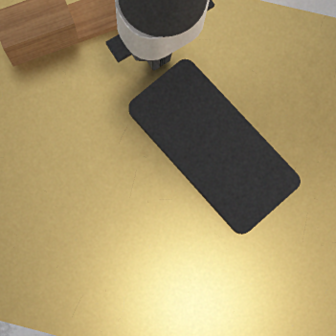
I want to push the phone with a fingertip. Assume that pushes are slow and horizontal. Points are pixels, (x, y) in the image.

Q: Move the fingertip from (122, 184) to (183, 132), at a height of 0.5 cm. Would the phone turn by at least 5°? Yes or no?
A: Yes
